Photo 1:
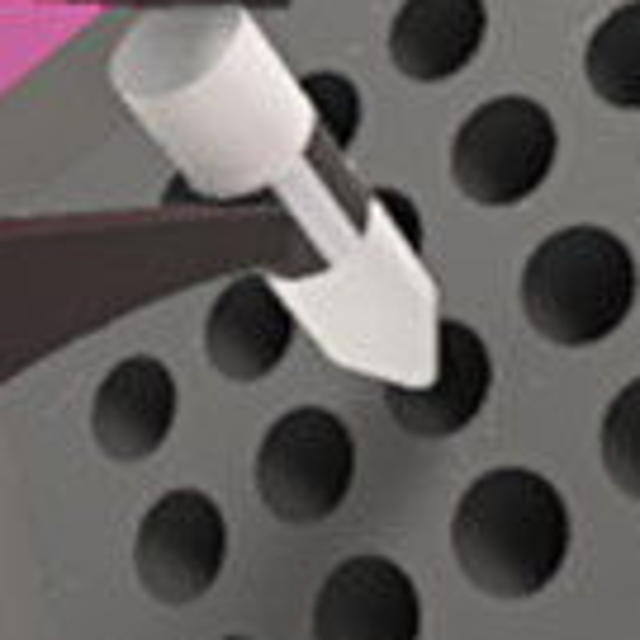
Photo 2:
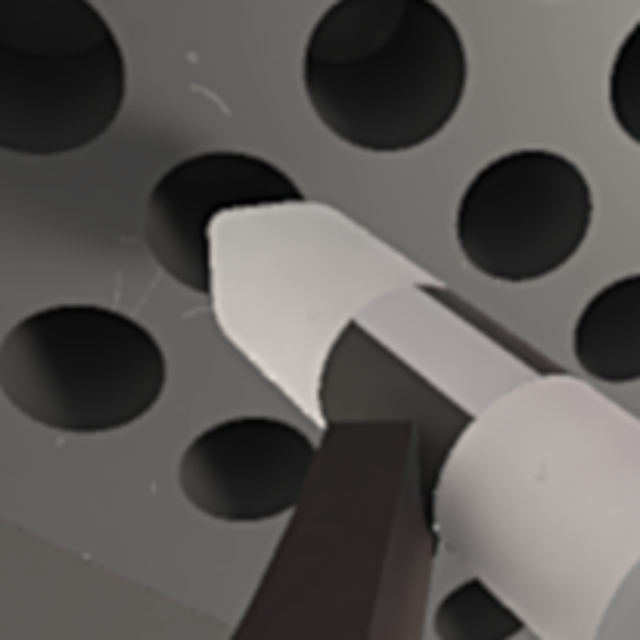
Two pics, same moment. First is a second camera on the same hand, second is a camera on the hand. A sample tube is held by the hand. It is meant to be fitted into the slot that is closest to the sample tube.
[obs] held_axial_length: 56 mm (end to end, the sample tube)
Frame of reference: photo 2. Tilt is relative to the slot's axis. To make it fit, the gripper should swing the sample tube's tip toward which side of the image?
Right
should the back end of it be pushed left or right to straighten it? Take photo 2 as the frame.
left
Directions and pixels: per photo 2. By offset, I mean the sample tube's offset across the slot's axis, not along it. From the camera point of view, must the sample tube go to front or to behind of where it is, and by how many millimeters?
To behind, 0.8 mm
